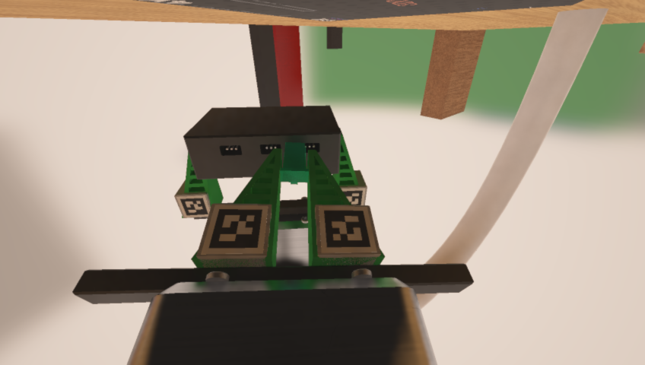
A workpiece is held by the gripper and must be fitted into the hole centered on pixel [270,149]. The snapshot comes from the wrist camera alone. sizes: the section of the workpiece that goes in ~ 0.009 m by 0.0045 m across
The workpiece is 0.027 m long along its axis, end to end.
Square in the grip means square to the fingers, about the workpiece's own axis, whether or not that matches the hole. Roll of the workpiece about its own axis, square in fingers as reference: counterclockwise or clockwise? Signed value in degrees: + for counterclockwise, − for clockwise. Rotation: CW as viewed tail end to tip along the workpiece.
0

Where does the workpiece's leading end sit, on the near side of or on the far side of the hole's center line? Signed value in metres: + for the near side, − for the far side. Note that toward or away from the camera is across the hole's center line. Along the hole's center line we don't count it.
0.003

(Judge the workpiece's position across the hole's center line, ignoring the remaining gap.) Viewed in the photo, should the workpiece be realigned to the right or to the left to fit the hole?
Left

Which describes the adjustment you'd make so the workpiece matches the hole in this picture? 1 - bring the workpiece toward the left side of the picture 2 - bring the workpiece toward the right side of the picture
1

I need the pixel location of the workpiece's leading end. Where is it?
[295, 146]

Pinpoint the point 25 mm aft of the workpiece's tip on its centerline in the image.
[294, 174]

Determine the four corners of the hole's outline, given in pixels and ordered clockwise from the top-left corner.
[259, 144], [280, 143], [281, 153], [261, 154]

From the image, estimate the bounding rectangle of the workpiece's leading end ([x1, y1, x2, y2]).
[285, 141, 305, 151]

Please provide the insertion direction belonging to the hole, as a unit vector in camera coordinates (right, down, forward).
[-0.09, -0.54, 0.84]

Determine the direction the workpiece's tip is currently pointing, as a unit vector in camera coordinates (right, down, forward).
[-0.08, -0.54, 0.84]

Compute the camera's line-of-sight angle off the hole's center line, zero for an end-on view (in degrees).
26°

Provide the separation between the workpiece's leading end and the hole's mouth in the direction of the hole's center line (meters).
0.000 m

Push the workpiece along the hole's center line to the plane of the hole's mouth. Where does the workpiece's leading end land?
[295, 146]

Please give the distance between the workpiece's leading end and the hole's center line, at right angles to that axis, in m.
0.011 m
